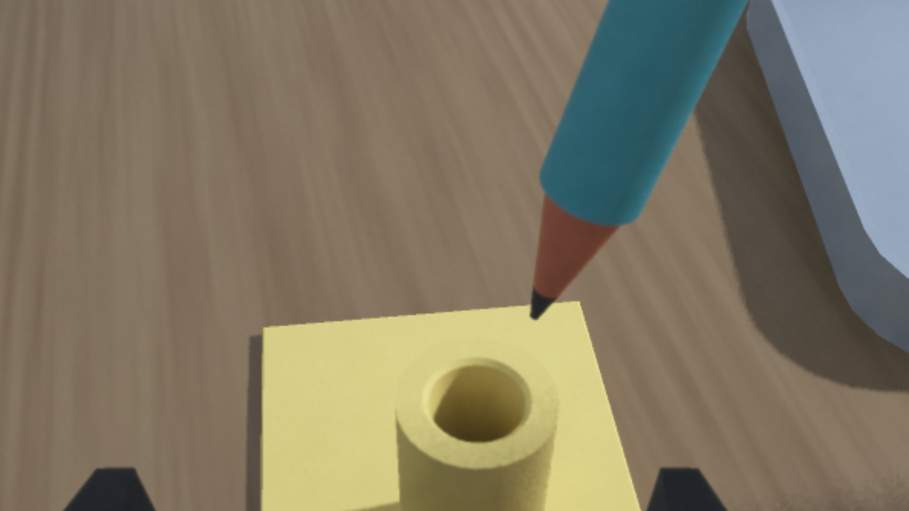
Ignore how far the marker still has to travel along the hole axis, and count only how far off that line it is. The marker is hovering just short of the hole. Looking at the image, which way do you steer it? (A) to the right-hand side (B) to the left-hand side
B
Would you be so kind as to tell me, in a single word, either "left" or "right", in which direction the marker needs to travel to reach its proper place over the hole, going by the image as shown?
left
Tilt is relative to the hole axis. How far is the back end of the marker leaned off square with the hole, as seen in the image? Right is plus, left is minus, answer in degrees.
14°
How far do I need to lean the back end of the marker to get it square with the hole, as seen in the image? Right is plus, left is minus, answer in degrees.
-14°
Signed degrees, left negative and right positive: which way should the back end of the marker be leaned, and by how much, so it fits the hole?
-14°
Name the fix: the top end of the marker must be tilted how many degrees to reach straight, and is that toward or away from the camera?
5 degrees toward the camera
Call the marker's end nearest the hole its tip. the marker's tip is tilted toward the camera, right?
yes
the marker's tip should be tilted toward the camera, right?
no
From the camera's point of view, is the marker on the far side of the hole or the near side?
The far side
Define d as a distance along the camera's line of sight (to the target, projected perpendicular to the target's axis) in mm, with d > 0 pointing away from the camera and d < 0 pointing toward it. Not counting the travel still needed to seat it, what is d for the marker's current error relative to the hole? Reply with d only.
2.6
